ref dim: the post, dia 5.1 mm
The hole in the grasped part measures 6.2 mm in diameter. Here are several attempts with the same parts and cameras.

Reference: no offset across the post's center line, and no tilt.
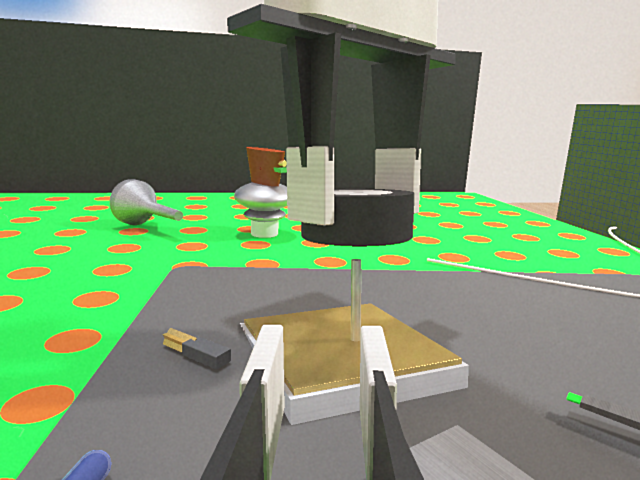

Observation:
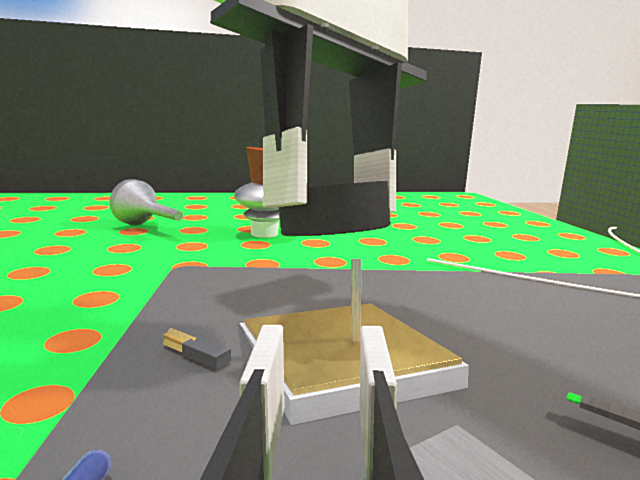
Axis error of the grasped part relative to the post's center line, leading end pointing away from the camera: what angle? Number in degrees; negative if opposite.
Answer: -4
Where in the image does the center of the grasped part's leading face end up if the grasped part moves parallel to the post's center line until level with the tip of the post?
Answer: (335, 258)
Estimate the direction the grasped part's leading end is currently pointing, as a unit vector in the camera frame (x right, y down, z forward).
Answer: [0.09, 0.99, 0.09]
